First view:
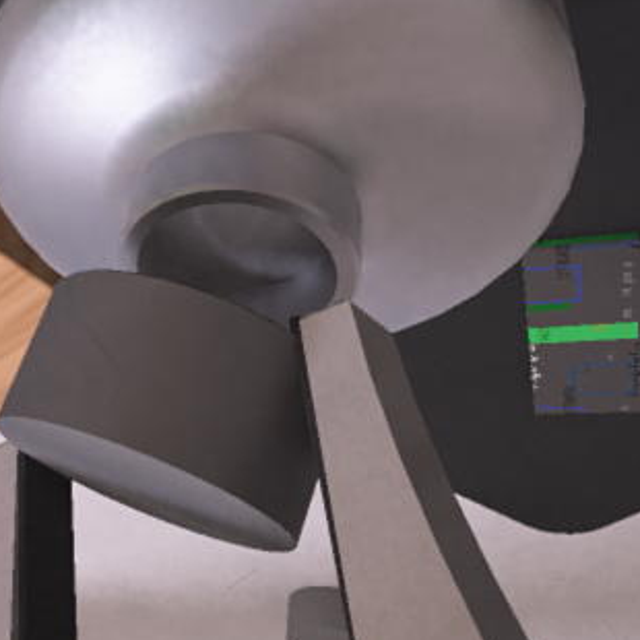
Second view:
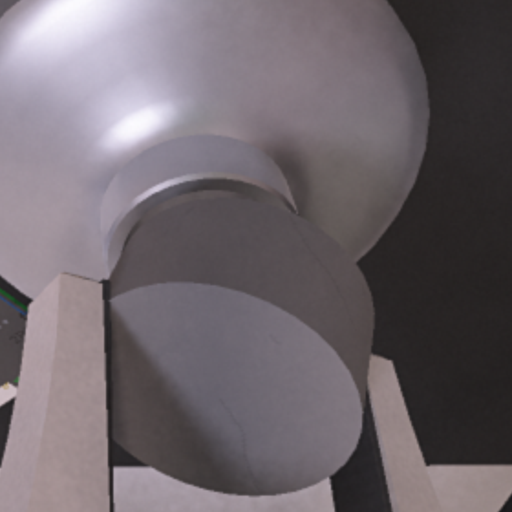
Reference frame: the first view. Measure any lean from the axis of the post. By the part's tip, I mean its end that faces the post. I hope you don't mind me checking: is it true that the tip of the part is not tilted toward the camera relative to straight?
No

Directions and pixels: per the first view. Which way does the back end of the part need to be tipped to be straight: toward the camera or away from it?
The back end needs to be tipped toward the camera.

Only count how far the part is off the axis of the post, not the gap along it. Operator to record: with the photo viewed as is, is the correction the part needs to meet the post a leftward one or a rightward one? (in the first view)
Rightward

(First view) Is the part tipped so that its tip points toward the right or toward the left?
Its tip points toward the right.

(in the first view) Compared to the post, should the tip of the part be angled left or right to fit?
Left.

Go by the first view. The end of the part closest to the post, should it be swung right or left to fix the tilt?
It should be swung left.

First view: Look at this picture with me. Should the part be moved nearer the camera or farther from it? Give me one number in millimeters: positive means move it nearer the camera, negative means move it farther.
-3.6 mm

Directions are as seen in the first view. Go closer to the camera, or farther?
Farther.

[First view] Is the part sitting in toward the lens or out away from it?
in
